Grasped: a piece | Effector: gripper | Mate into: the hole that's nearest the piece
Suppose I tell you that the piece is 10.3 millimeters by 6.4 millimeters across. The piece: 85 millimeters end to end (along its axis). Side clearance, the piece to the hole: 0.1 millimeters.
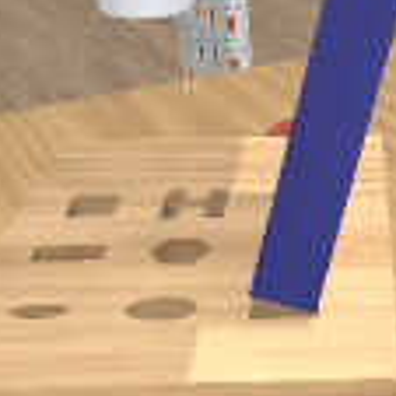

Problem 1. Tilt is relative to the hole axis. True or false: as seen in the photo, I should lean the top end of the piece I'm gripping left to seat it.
True

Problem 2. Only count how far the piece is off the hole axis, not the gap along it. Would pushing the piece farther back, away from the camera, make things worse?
No

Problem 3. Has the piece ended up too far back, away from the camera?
No

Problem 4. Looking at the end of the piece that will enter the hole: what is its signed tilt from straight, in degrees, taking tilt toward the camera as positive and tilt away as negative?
12°

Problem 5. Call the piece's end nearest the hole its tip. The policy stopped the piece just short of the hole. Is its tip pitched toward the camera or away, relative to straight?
Its tip is pitched toward the camera.

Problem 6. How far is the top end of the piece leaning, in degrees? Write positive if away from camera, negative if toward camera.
+12°
